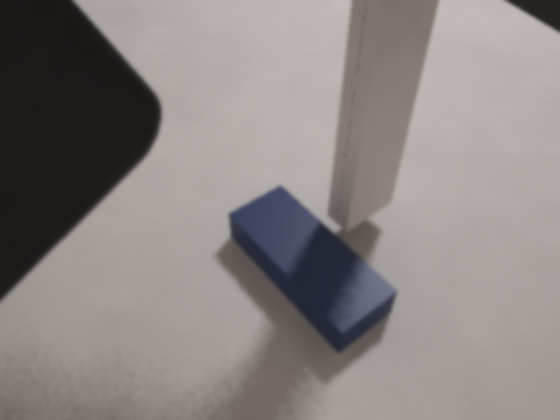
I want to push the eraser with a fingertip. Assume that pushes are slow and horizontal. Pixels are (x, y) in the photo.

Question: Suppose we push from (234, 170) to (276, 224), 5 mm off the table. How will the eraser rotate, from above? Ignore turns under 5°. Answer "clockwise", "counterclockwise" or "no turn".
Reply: no turn
